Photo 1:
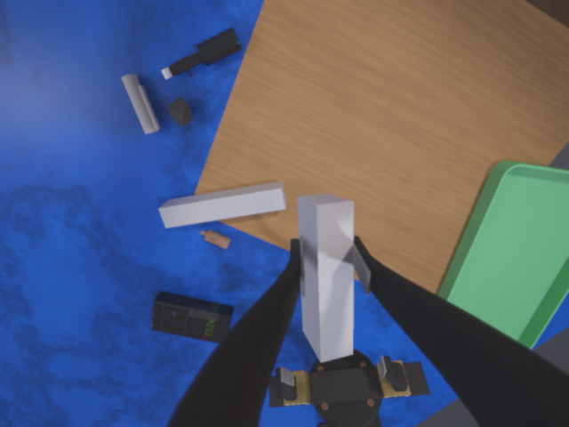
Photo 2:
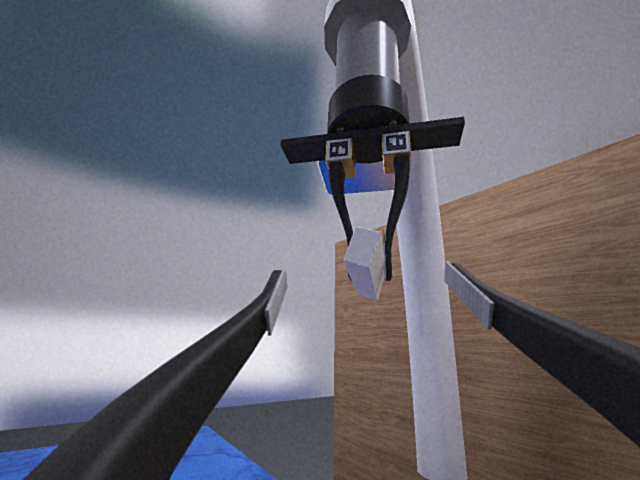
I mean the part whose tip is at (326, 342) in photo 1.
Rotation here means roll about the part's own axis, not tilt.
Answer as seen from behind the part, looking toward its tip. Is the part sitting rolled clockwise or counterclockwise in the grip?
counterclockwise
